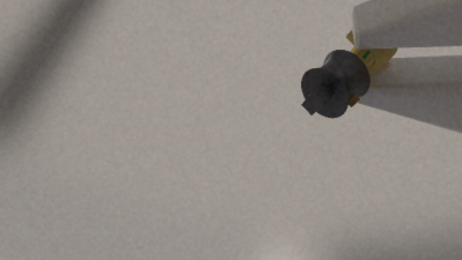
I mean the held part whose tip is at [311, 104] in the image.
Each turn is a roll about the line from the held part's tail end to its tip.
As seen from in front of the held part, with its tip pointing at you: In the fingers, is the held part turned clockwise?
yes
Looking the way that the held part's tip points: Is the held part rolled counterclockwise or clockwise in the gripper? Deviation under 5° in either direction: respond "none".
counterclockwise
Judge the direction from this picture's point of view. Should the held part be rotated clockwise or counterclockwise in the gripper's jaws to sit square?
counterclockwise
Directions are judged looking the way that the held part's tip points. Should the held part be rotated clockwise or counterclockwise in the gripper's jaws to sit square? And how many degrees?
clockwise, 32°
